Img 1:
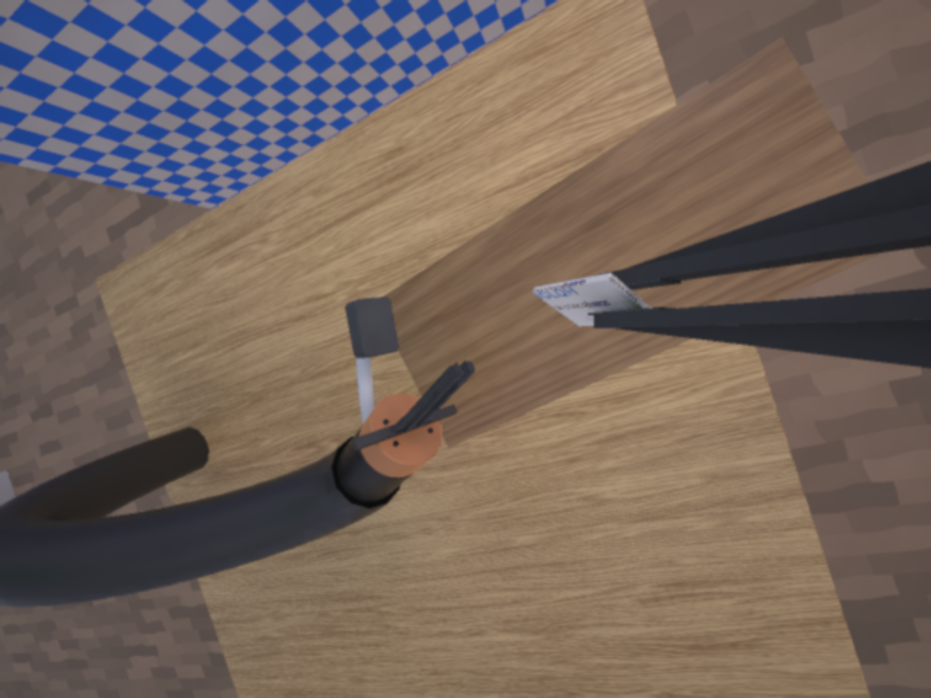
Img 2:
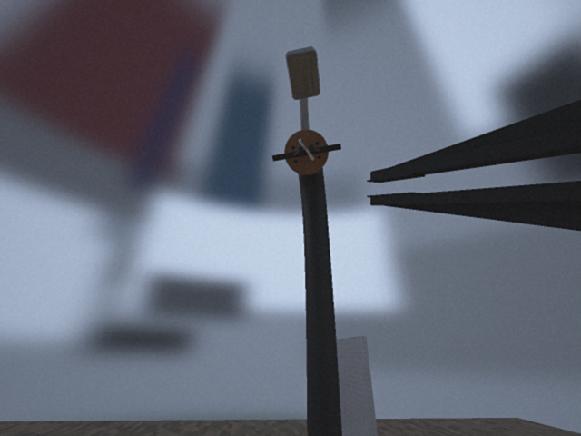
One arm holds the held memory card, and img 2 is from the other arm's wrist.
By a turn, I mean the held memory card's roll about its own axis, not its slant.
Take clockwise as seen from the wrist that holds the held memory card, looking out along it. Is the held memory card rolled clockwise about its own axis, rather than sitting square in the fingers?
yes
